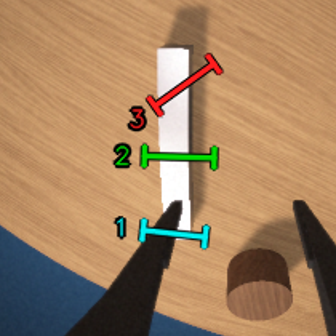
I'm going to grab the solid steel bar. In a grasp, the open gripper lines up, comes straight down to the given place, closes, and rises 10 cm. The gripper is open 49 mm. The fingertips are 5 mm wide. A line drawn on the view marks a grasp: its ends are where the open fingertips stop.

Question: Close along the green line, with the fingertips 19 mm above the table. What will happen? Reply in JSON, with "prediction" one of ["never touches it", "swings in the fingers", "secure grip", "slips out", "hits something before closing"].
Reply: {"prediction": "secure grip"}
